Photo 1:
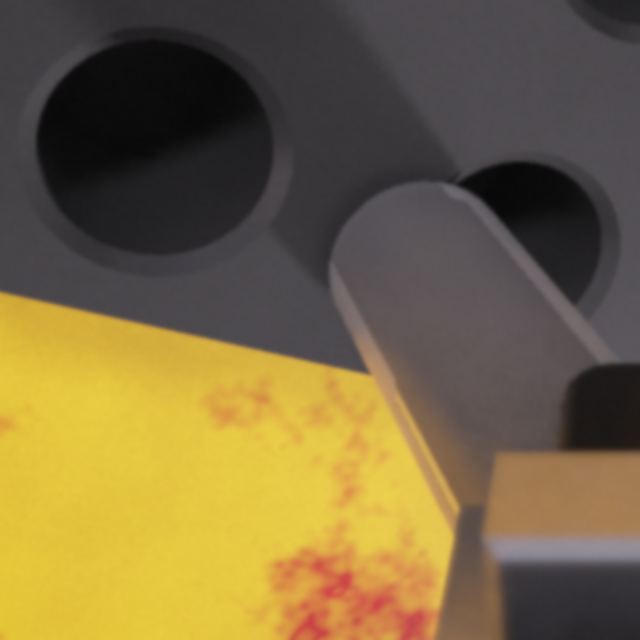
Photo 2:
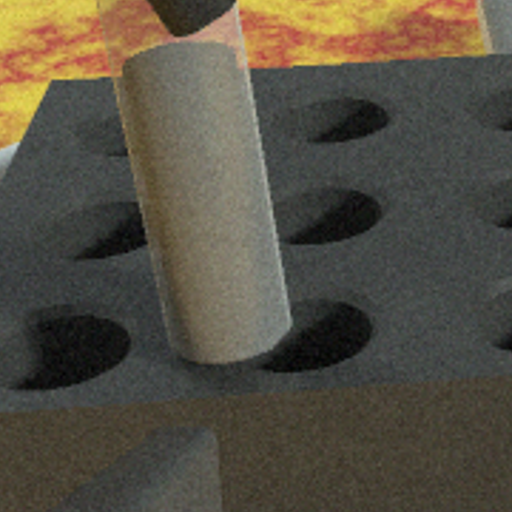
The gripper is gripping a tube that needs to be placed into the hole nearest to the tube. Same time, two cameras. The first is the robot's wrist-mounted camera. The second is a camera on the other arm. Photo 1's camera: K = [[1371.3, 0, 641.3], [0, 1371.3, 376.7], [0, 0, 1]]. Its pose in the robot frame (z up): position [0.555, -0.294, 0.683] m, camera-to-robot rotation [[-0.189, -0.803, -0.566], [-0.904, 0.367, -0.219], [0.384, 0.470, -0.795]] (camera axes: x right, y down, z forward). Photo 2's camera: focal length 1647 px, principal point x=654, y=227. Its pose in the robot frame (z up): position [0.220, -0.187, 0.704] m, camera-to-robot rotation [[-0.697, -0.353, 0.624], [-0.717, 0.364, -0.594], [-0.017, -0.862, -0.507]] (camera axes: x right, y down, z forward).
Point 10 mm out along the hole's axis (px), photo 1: x=539, y=290
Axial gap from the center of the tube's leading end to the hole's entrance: 2.2 mm
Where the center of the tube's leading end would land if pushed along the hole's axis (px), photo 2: x=232, y=343
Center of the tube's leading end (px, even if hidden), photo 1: x=418, y=265
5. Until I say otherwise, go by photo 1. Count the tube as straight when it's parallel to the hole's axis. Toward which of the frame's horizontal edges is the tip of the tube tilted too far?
Toward the bottom edge
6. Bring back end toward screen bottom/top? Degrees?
Toward screen bottom, 2°
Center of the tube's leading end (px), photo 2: x=231, y=333
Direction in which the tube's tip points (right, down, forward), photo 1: [-0.38, -0.44, 0.81]
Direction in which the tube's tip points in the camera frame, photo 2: [0.04, 0.88, 0.48]
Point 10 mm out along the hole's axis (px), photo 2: x=297, y=285
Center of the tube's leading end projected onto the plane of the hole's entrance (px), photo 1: x=414, y=258
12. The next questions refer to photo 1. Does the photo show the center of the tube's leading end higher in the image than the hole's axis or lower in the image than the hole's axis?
Higher
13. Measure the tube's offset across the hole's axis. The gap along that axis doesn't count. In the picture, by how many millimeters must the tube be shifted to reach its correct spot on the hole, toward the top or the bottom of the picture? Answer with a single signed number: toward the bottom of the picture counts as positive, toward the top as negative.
+2.7 mm
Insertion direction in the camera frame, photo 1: [-0.38, -0.47, 0.79]
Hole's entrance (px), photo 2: x=303, y=327
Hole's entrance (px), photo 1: x=515, y=259
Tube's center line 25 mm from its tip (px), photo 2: x=209, y=222
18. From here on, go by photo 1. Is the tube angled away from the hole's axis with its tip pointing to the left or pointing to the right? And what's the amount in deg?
0°
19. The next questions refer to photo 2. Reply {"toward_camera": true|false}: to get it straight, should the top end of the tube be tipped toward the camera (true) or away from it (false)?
{"toward_camera": true}
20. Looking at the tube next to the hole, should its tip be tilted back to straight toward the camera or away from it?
Its tip should be tilted back away from the camera.
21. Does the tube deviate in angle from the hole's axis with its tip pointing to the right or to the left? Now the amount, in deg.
1° right
